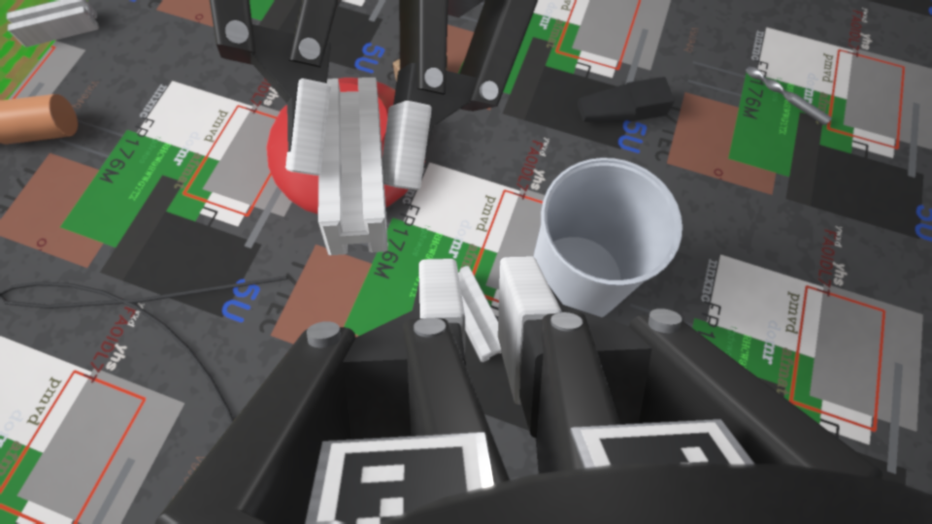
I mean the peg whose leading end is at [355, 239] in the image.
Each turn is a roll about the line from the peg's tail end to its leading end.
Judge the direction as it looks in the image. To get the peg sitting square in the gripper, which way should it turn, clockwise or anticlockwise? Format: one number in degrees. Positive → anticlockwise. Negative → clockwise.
-18

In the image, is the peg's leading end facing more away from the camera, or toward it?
toward

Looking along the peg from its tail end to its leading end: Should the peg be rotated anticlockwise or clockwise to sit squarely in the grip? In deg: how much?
anticlockwise, 18°
